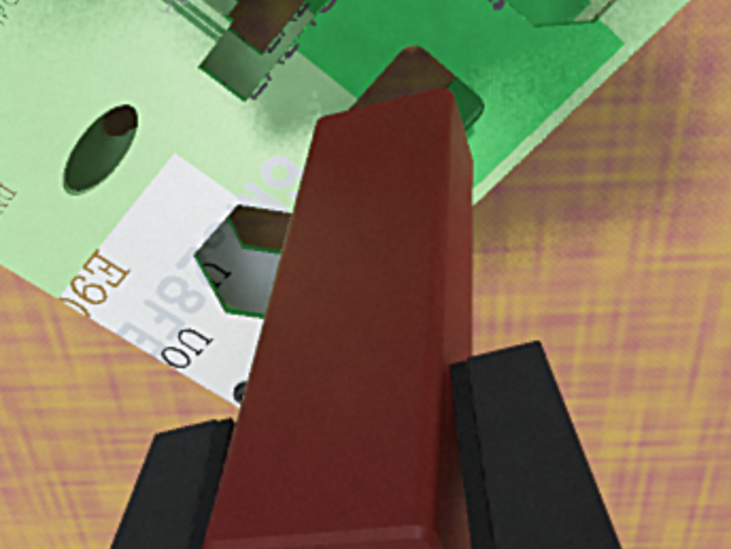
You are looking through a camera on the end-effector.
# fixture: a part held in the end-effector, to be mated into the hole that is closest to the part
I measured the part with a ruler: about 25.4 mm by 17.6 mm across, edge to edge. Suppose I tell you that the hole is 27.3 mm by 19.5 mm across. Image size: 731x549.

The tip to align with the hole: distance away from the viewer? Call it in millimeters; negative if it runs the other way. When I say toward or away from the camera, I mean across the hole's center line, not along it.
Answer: -0.1

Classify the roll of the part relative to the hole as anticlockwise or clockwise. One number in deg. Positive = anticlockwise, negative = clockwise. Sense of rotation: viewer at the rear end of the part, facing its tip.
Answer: -31

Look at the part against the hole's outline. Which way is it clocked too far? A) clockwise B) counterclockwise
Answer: A

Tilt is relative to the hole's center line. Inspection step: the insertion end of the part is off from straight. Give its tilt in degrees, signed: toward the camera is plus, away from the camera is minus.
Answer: 10°

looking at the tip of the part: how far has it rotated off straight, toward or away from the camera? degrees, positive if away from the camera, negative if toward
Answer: -10°

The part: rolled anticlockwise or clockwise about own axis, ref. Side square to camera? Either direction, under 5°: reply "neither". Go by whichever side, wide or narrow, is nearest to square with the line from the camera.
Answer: anticlockwise

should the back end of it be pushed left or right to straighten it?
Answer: right

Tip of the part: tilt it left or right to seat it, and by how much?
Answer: Left by 6°
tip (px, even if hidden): (395, 140)
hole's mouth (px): (402, 126)
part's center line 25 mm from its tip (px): (383, 231)
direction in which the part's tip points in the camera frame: [0.11, -0.66, 0.75]
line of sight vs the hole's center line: 24°
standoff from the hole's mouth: 5.9 mm
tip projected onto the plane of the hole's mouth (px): (394, 127)
